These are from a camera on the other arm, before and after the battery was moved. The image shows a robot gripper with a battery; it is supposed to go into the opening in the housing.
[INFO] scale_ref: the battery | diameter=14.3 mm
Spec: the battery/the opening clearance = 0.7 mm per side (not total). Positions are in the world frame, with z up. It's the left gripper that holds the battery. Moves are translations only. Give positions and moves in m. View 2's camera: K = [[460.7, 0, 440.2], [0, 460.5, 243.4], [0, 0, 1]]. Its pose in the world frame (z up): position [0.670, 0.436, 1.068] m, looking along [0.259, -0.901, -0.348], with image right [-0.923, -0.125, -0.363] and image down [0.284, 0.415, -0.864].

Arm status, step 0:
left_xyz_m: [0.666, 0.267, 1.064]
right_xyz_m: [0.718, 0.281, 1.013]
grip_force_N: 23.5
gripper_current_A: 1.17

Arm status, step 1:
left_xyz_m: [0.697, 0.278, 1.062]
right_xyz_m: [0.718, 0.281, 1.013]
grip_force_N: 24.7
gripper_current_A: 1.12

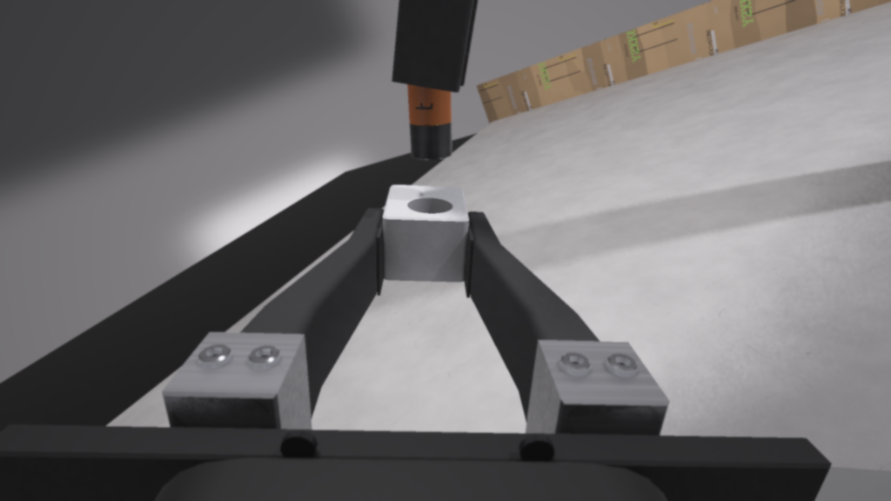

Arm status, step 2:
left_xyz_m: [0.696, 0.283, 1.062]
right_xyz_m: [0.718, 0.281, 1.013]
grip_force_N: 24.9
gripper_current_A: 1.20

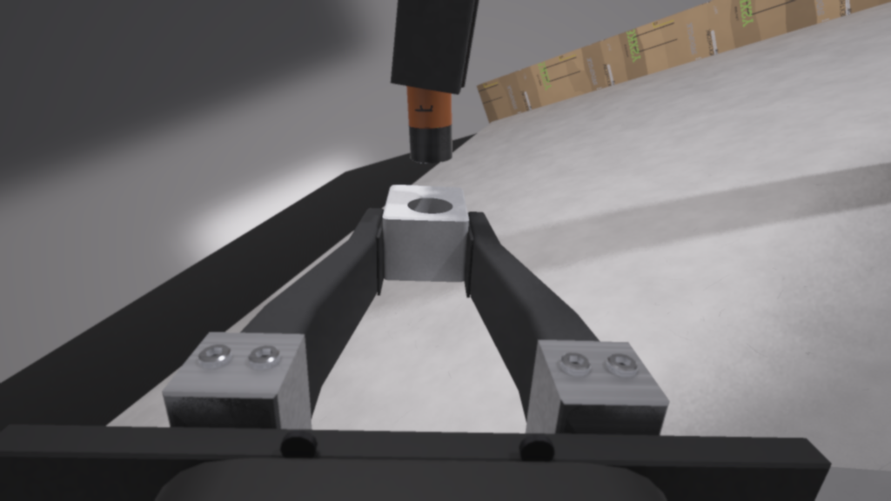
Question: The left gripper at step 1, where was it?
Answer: [0.697, 0.278, 1.062]
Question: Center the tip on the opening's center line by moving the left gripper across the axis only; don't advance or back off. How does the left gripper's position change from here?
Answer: [-0.001, 0.006, 0.000]
